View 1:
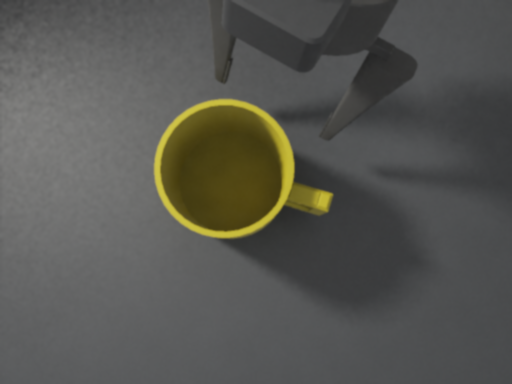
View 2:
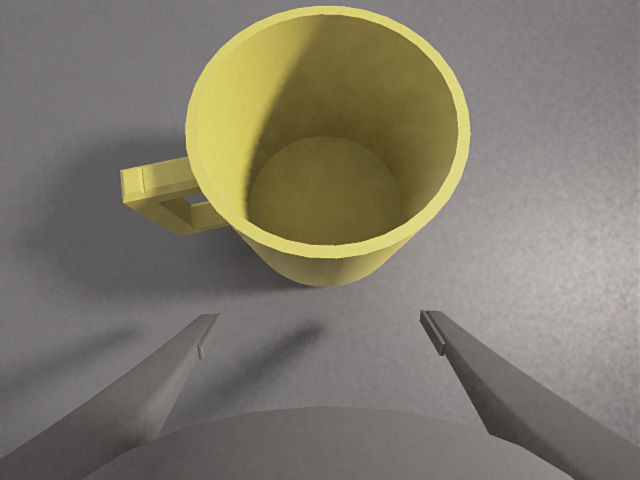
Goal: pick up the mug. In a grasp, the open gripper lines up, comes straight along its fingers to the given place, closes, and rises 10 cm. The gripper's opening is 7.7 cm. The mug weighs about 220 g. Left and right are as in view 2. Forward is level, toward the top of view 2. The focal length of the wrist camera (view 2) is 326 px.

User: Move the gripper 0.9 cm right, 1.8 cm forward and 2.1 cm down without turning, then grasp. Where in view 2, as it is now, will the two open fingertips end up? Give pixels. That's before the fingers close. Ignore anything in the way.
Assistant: [257, 279] and [422, 277]

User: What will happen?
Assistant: A finger catches its edge, and pushes it aside.

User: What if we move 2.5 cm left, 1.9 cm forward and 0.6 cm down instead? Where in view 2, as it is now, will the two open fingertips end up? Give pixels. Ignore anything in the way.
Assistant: [170, 272] and [353, 269]

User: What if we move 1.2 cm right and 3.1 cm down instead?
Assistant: [265, 318] and [425, 316]

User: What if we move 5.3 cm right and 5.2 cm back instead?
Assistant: [362, 471] and [582, 467]

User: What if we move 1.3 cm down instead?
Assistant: [231, 318] and [410, 315]

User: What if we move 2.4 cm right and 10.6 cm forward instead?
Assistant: [289, 84] and [453, 82]

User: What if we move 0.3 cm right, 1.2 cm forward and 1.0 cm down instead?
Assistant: [237, 290] and [417, 287]

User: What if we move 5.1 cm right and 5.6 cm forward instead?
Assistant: [350, 185] and [529, 182]
